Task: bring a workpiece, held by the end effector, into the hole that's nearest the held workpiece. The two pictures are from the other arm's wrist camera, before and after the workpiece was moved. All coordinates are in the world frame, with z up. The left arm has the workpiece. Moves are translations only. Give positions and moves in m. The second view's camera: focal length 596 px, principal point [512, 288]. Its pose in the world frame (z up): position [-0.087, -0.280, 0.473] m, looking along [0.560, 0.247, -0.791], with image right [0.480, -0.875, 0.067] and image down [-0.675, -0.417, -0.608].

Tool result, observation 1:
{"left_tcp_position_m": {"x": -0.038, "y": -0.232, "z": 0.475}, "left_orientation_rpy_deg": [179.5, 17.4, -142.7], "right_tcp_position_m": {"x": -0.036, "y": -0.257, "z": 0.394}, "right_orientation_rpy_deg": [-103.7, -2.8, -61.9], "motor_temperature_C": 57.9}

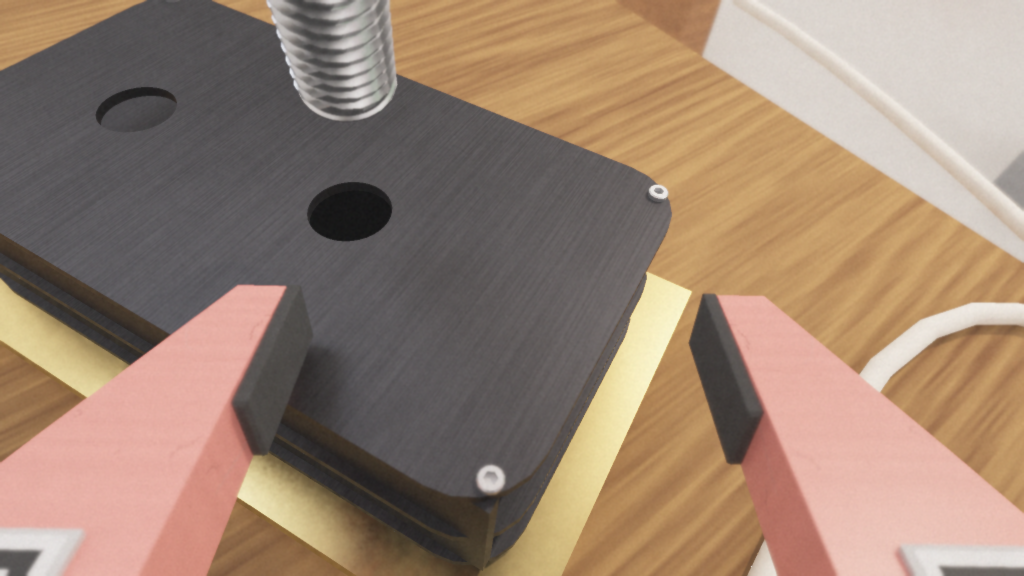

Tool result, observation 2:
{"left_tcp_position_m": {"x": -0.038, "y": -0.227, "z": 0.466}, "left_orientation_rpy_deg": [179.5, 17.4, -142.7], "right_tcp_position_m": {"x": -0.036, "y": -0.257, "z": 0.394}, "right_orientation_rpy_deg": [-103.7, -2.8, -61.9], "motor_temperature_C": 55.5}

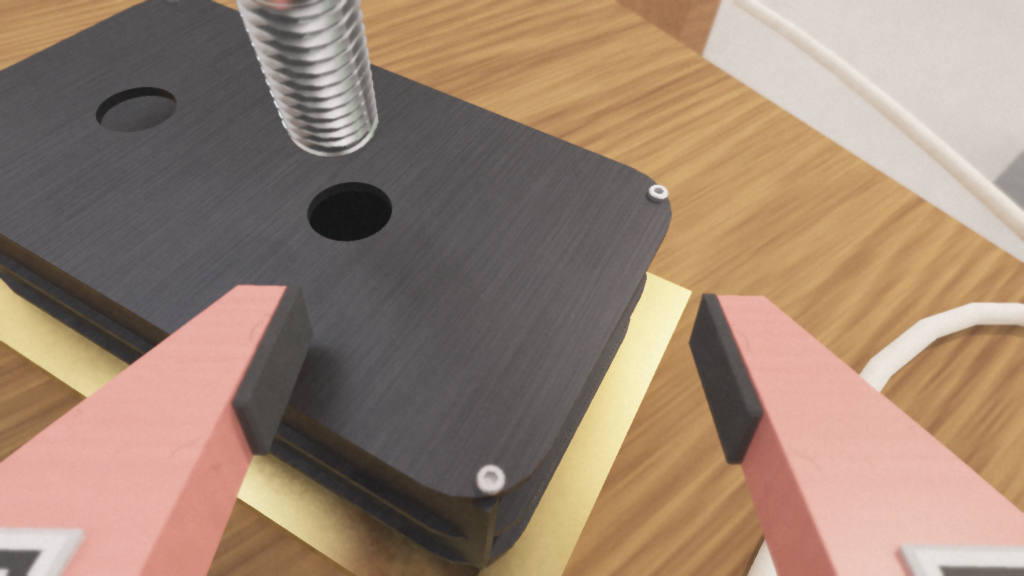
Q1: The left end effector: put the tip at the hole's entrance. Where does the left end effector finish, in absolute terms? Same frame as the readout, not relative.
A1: {"x": -0.038, "y": -0.227, "z": 0.444}
